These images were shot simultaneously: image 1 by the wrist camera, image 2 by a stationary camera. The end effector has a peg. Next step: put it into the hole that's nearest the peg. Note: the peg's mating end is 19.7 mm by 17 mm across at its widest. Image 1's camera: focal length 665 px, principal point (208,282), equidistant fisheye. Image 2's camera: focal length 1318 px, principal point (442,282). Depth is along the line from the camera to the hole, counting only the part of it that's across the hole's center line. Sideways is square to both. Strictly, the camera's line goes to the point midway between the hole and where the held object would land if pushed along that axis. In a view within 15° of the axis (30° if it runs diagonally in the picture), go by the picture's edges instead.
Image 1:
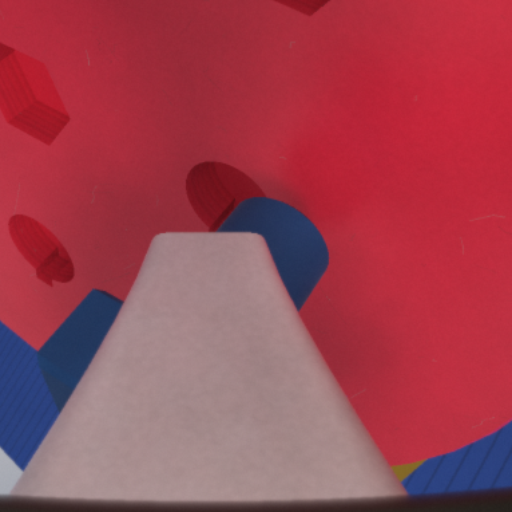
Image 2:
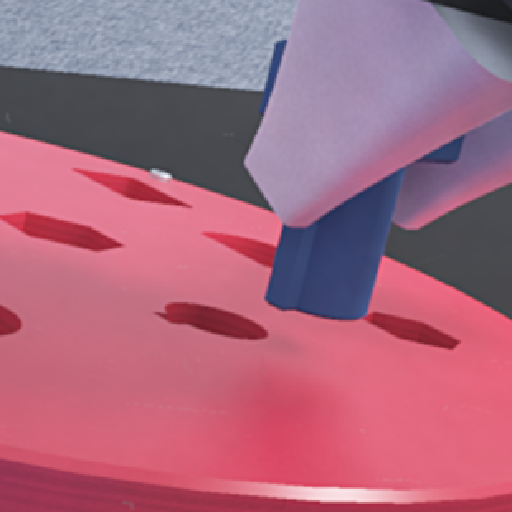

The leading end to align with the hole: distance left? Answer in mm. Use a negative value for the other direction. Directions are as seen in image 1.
+10.3
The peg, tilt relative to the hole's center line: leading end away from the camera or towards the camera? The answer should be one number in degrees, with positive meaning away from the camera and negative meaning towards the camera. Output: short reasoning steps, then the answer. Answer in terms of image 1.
Leading end at (282,237)
10 mm back along its center line: (249,281)
If it were straight, that would be at (250,279)
The difference has a component of 2.0 px away from the camera
At about 3.95 px/mm, that's 2.0 / 3.95 = 0.5 mm
Its tail end leans asin(0.5 / 10) = 3° that way, so its leading end points towards the camera
Answer: -3
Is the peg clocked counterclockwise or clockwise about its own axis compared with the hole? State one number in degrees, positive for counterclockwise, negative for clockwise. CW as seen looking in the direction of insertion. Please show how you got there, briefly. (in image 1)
Across its leading end, its midline runs from (239,217) to (326,258)
Matched to the hole, that would run from (240,213) to (324,262)
So it's rolled about 7° counterclockwise
Answer: +7
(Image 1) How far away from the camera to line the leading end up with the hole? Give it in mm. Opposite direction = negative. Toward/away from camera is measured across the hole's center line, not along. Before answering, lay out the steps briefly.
Image 1: leading end at (282,237), hole at (228,204)
Image 2: leading end at (317,305), hole at (216,320)
Let g be the gap along the axis, d the offset away from image 1's camera, and s the offset to the right in image 1
s ≈ 10.3 mm
In image 1 it looks -1.6 mm out along the axis: 0.78 g + 0.63 d - 0.04 s = -1.6
In image 2 it looks 6.9 mm out along the axis: 0.97 g - 0.11 d - 0.22 s = 6.9
Solving: g = 8.1 mm, d = -11.9 mm
Answer: +11.9
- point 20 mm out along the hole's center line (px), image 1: (164,278)
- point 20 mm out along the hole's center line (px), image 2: (248,208)
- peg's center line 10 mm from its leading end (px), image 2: (331,248)
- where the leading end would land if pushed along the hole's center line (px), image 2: (303,350)
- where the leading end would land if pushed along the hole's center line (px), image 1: (304,207)
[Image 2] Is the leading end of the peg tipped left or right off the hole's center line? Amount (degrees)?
2 deg right
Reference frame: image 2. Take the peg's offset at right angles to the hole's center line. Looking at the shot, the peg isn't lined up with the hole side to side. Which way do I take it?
Left
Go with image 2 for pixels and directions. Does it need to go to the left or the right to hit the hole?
left
